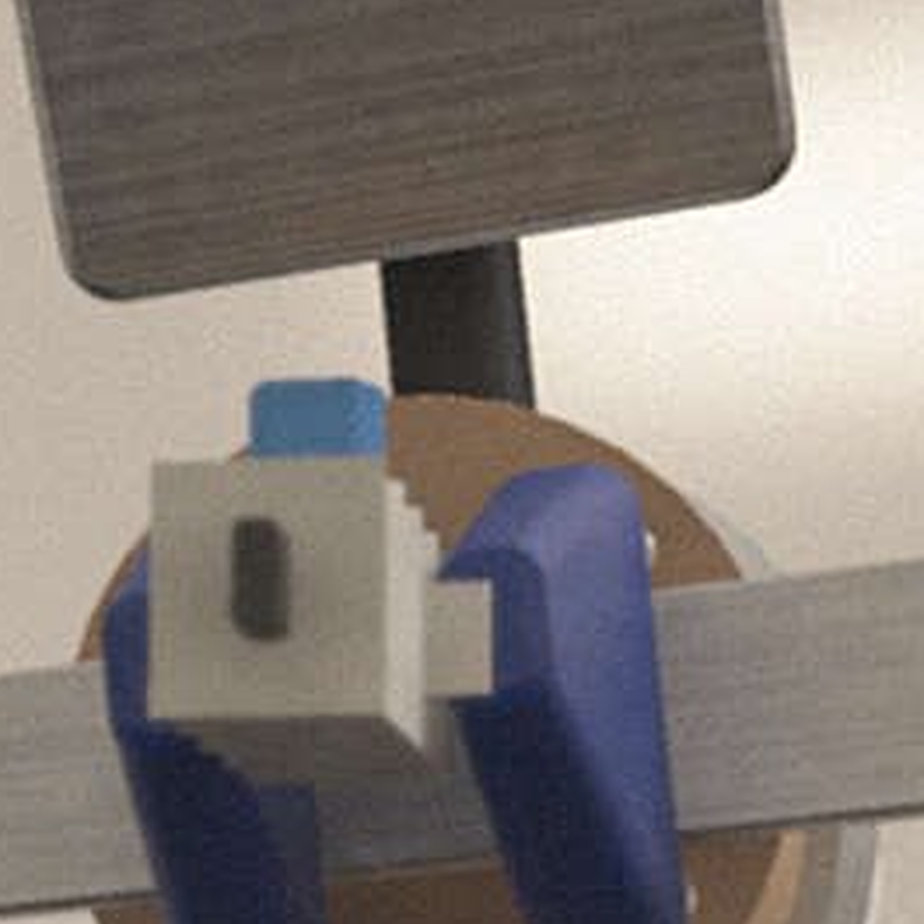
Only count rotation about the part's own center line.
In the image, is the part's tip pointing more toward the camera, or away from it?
Toward
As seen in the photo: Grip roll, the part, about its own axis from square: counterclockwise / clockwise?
Clockwise
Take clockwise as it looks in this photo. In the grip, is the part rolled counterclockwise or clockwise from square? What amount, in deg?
6° clockwise
